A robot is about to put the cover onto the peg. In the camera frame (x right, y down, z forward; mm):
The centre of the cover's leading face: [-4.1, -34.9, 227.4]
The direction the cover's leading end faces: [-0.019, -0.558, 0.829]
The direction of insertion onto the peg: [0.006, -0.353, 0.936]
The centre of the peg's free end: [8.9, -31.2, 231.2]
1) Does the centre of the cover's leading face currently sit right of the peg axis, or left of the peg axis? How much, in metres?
left, 0.013 m
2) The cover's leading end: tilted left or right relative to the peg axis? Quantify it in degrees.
left, 1 degree
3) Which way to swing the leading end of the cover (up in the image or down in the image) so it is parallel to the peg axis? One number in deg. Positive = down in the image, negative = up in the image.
13
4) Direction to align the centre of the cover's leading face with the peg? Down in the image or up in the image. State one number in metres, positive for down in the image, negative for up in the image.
0.005
